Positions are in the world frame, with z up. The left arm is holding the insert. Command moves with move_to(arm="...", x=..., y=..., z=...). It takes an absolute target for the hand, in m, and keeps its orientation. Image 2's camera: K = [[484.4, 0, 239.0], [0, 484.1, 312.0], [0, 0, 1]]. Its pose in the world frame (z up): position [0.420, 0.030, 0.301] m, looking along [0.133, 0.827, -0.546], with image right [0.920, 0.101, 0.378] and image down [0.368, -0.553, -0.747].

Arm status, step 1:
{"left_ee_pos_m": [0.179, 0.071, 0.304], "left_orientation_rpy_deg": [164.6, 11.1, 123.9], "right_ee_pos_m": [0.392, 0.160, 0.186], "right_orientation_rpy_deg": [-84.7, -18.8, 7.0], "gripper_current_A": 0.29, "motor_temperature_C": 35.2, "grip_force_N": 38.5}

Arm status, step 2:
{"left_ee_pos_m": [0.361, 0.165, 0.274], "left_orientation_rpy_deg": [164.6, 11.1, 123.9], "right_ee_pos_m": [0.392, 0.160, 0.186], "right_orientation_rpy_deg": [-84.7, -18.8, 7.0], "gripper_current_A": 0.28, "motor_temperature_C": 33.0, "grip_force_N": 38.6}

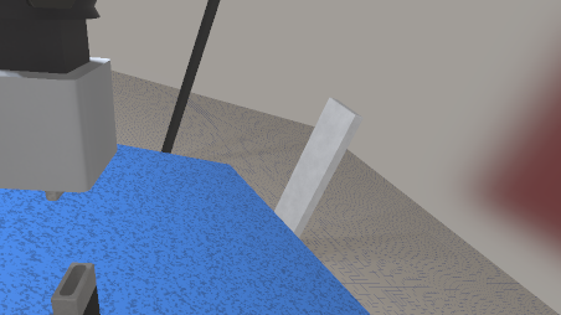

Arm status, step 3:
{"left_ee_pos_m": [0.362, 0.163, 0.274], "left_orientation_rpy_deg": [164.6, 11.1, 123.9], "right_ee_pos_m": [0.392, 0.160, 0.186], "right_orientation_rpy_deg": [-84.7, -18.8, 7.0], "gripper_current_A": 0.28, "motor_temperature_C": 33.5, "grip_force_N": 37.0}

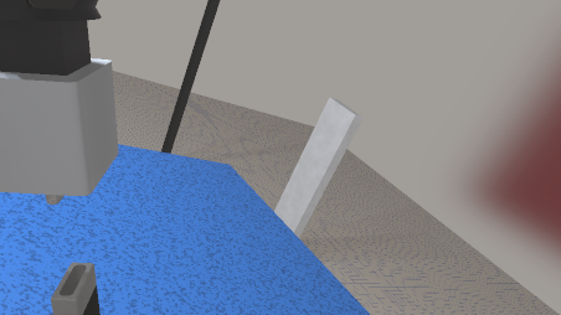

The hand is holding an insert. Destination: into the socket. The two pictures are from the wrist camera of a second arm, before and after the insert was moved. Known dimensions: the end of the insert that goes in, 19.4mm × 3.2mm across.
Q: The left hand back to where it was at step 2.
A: move_to(arm="left", x=0.361, y=0.165, z=0.274)
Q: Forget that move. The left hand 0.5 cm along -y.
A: move_to(arm="left", x=0.362, y=0.158, z=0.274)
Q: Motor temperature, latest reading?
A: 33.5 C
